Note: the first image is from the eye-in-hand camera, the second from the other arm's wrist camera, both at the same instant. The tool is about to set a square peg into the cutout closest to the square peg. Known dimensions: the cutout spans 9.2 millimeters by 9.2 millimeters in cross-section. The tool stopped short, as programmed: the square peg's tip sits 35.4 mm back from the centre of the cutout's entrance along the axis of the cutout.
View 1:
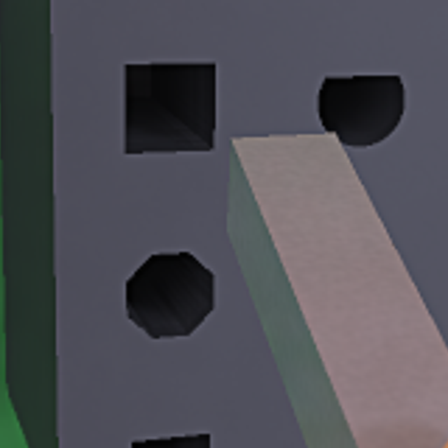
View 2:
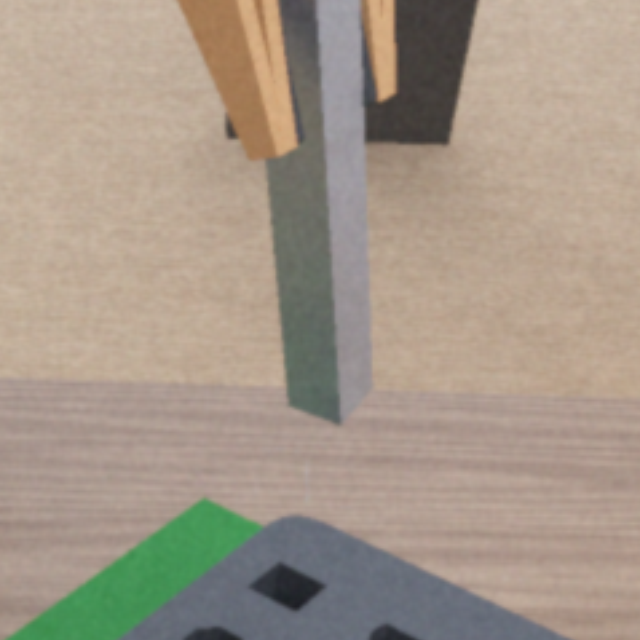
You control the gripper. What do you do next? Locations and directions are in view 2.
Swing the square peg's back end 10° right and 14° away from the camera, pivoting on its tip. Move the square peg 1.6 mm left and 0.6 mm away from the camera. Then push it straight in.
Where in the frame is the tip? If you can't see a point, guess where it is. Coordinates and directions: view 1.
x=279, y=179
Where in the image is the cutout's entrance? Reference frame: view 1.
x=170, y=107
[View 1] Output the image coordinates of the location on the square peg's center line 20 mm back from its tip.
x=337, y=310
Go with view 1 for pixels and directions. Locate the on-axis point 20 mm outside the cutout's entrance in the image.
x=216, y=146
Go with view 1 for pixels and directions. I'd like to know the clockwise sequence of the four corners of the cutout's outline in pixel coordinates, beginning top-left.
x=124, y=64, x=215, y=62, x=214, y=150, x=125, y=154
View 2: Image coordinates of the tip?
x=330, y=399
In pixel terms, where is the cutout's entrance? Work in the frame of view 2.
x=287, y=586
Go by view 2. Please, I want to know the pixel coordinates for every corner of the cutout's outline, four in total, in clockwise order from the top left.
x=246, y=587, x=279, y=561, x=328, y=585, x=296, y=612
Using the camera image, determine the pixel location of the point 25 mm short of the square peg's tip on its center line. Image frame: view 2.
x=321, y=261
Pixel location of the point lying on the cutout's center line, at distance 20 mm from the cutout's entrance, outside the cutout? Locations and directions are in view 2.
x=304, y=483
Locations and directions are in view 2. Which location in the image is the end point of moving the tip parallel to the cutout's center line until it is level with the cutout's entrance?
x=297, y=590
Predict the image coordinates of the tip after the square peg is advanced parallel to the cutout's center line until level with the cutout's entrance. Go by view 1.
x=186, y=105
